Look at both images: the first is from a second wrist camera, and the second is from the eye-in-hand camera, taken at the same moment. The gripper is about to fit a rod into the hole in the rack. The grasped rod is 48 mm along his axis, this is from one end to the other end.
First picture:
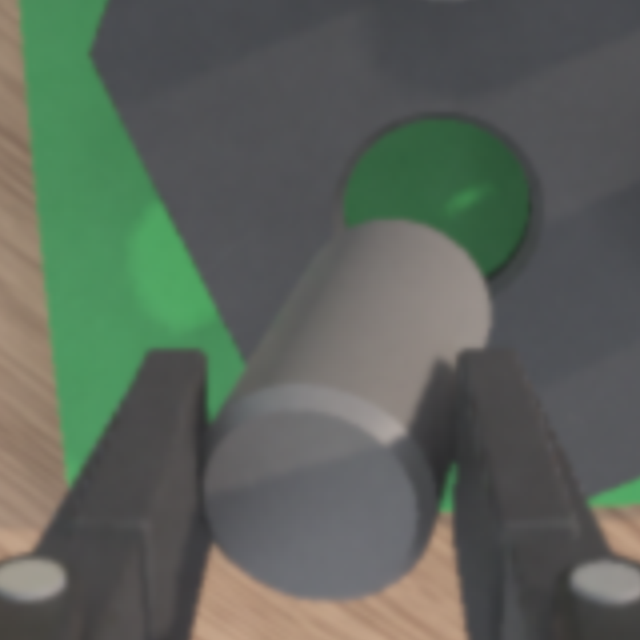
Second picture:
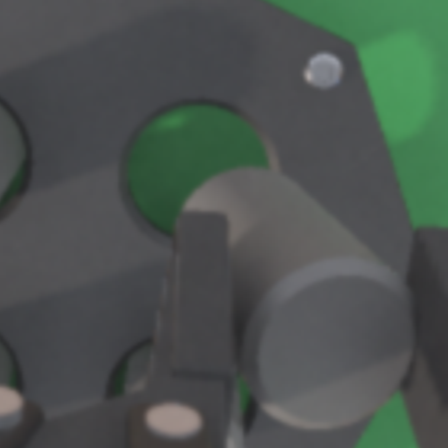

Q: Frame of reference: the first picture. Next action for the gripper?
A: Swing the rod's back end 10.8° to the right, pivoting on its tip. Shift the rod 6.9 mm to the right. Then guide it straight in.
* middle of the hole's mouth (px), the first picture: (438, 214)
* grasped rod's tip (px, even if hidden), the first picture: (396, 305)
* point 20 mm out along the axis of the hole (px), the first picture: (446, 263)
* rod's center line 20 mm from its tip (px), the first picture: (366, 375)
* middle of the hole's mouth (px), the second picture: (198, 177)
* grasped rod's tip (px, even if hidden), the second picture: (243, 233)
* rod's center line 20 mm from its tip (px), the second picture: (276, 274)
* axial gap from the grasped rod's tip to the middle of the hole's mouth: 34.7 mm
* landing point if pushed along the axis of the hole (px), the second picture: (235, 181)
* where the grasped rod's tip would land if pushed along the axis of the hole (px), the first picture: (390, 213)
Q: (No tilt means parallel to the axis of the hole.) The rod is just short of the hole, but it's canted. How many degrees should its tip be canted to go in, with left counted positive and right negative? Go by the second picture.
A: -10.9°
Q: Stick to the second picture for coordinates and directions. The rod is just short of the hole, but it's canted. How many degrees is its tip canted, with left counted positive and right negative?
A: +10.9°
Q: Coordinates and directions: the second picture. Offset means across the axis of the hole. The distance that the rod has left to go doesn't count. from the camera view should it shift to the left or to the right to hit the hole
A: to the left
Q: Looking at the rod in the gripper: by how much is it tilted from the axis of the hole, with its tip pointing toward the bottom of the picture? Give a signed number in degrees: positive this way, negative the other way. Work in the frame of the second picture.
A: -0.8
